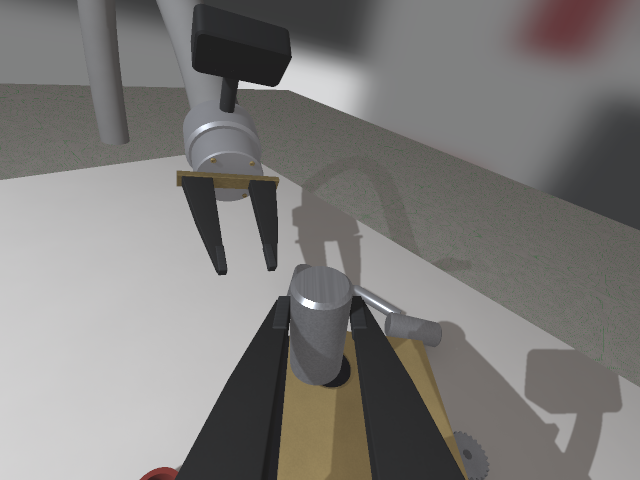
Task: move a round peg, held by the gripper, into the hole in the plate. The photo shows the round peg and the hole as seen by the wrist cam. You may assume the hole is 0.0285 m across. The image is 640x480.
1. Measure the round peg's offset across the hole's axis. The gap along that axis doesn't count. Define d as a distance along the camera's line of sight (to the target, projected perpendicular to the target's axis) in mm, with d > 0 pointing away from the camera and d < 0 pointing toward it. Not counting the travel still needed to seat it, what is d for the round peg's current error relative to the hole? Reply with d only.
-13

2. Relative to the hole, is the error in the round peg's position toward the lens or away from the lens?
Toward the lens

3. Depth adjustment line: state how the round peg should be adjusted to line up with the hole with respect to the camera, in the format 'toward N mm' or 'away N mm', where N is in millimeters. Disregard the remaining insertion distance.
away 13 mm

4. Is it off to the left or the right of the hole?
left

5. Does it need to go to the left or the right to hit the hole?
right

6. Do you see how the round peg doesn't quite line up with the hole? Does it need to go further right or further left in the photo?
It needs to go further right.

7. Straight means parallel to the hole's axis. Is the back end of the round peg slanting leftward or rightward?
It slants leftward.

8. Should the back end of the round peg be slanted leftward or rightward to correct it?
It should be slanted rightward.

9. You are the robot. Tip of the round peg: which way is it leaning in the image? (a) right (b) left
a
